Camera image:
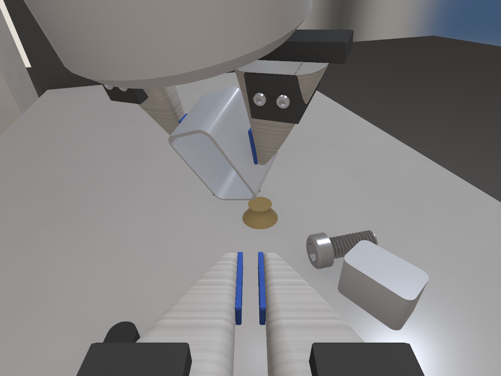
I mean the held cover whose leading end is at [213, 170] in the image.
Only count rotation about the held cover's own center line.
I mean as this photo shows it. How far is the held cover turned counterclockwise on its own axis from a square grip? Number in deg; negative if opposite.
21
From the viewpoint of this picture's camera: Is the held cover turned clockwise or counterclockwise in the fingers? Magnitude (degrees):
Counterclockwise, 21 degrees
